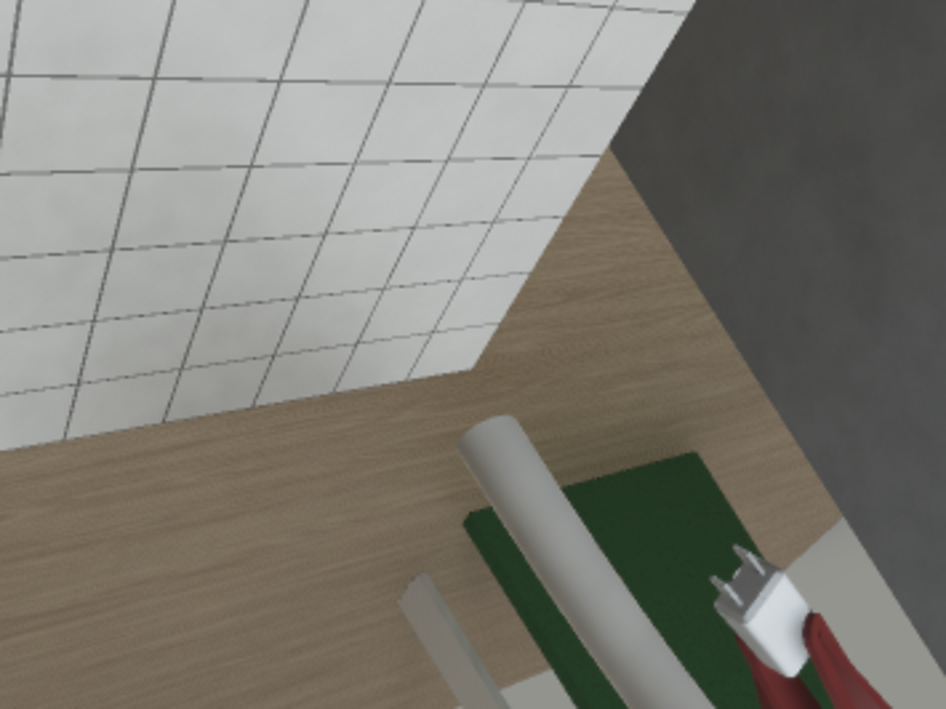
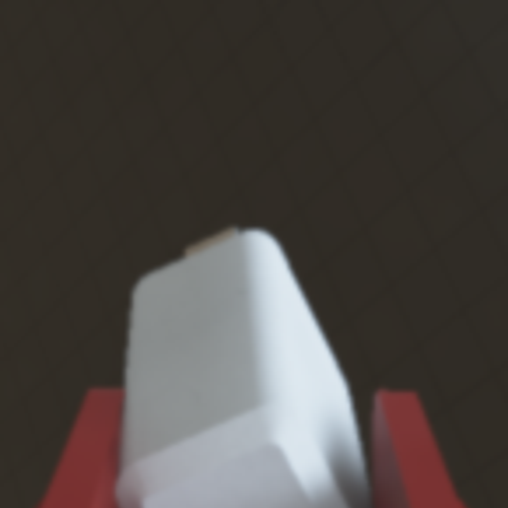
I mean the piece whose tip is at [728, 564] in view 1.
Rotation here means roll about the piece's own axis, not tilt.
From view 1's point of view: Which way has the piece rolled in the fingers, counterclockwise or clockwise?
clockwise
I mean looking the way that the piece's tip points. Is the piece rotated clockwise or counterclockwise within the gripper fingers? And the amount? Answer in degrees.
25.3° counterclockwise
